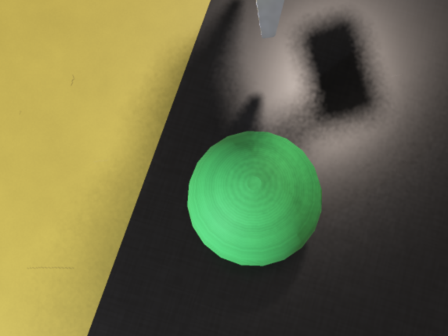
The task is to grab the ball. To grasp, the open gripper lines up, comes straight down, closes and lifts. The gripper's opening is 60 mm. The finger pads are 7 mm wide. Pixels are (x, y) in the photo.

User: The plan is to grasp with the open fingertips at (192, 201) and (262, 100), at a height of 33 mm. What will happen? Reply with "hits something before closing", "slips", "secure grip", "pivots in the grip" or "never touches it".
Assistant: hits something before closing
